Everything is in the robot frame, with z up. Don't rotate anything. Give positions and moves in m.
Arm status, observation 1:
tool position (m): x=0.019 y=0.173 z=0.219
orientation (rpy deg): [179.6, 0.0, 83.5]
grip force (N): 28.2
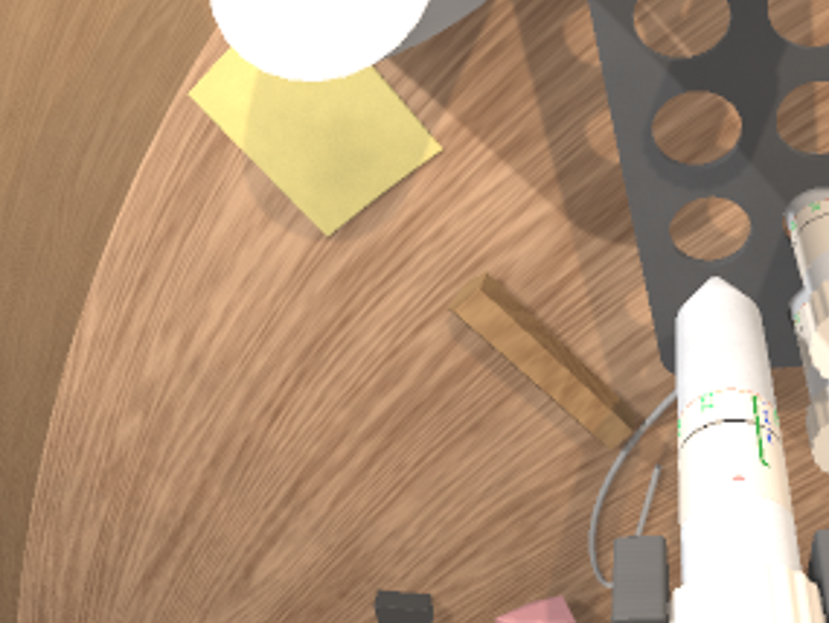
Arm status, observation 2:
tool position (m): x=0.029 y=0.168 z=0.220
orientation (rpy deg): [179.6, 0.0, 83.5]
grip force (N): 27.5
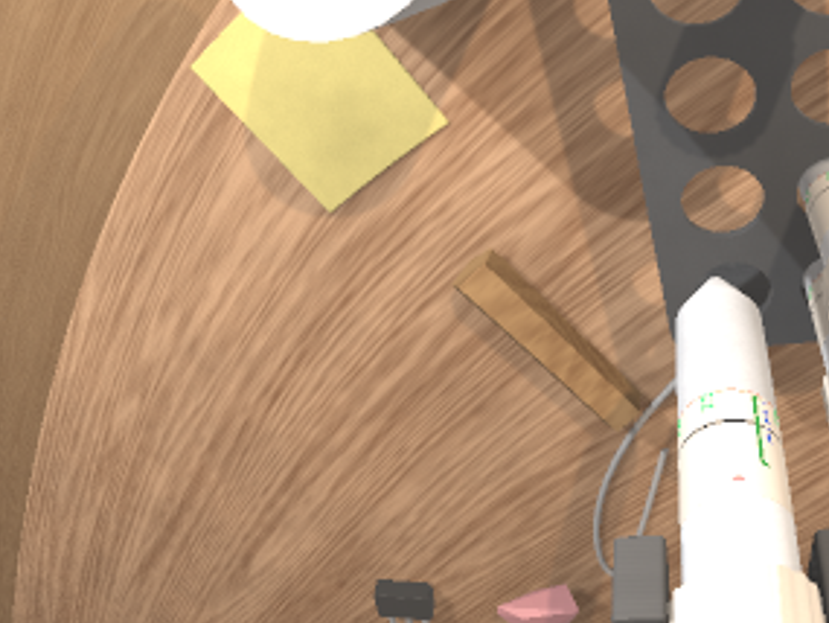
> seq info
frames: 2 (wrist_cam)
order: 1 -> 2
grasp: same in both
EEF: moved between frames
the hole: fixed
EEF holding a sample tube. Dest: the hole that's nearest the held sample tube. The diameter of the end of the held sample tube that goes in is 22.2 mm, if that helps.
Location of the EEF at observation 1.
x=0.019 y=0.173 z=0.219
